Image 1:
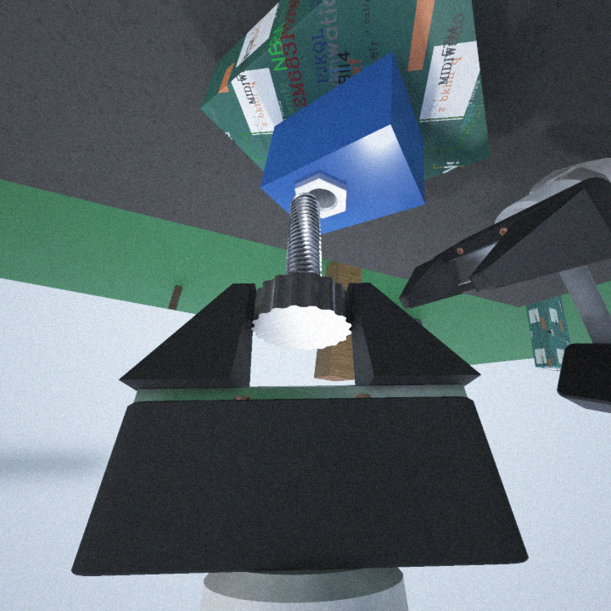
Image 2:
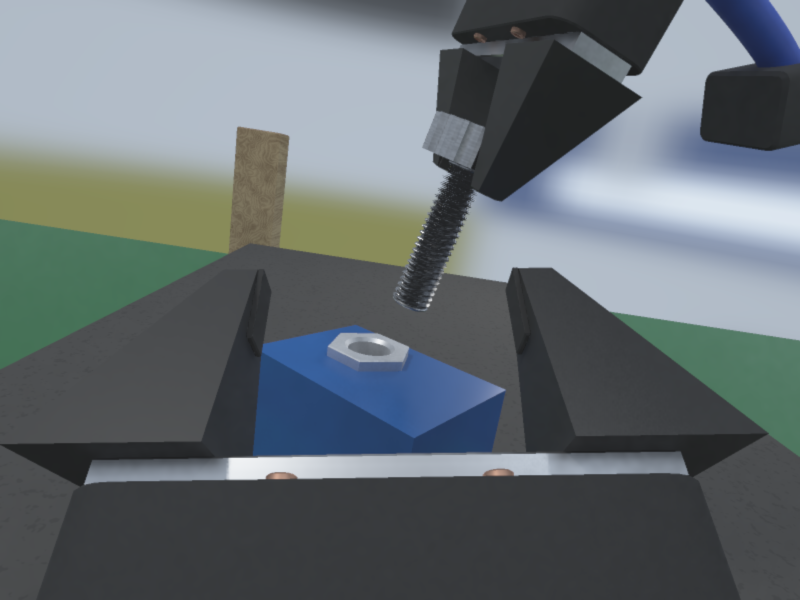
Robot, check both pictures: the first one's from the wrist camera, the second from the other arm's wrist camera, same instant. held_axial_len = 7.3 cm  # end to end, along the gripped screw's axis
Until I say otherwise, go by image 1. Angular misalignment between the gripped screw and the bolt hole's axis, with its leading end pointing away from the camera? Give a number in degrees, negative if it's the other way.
+12.4

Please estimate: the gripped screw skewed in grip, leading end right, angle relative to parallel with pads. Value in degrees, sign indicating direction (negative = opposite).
+1.9

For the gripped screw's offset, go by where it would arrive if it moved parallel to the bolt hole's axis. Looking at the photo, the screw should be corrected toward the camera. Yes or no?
No
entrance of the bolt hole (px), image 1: (321, 200)
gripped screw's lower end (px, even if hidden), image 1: (305, 204)
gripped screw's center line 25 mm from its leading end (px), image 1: (304, 239)
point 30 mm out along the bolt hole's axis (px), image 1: (315, 243)
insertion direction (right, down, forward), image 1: [0.12, -0.93, 0.34]
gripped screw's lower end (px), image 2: (409, 303)
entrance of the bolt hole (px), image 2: (370, 346)
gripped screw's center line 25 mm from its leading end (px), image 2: (433, 249)
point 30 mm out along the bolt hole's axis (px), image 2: (380, 273)
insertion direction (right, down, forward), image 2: [-0.15, 0.95, 0.26]
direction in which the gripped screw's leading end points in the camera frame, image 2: [-0.37, 0.88, 0.29]
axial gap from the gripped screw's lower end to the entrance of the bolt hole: 16.9 mm
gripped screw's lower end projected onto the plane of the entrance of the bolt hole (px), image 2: (403, 341)
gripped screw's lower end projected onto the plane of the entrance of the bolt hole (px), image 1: (309, 179)
